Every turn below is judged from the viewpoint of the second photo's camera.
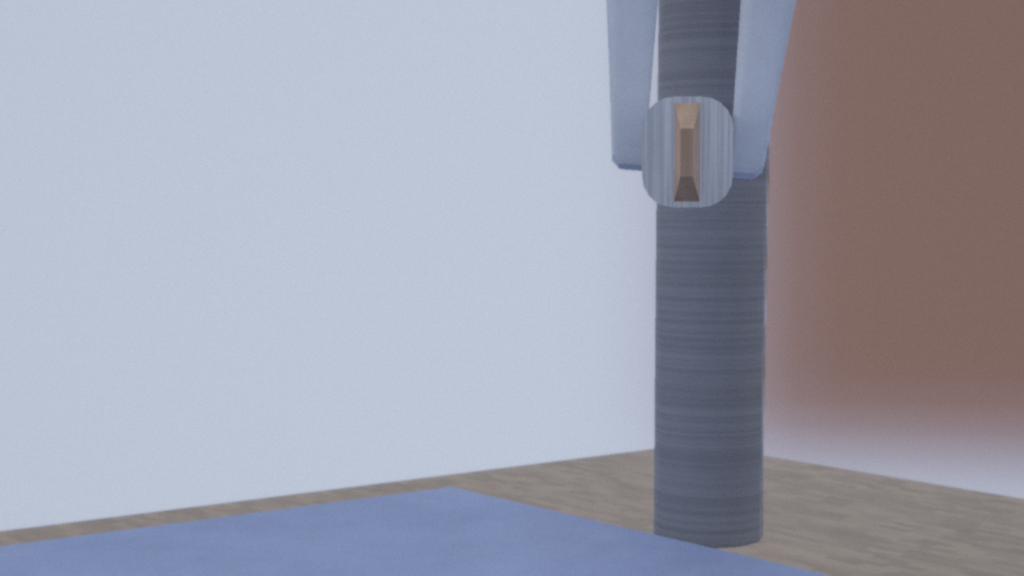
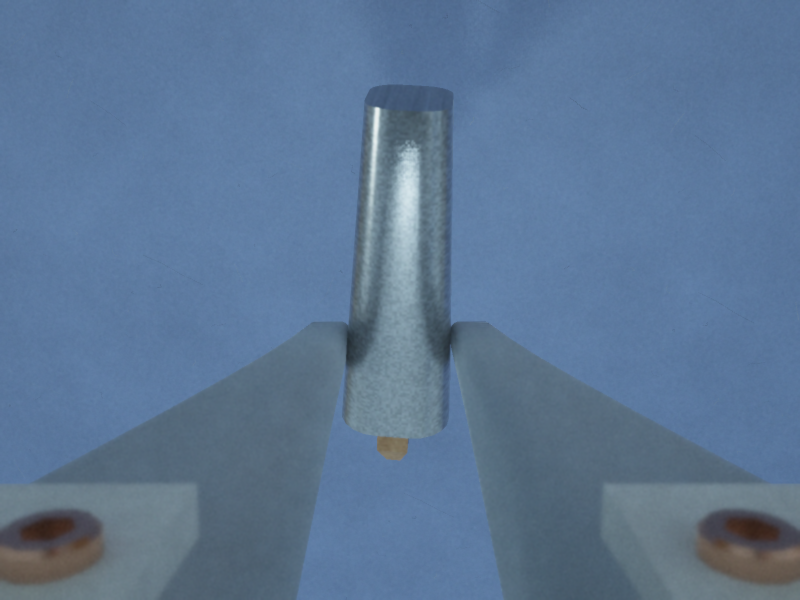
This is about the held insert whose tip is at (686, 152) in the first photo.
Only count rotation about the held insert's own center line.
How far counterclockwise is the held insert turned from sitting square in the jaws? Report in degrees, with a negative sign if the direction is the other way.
-4.4
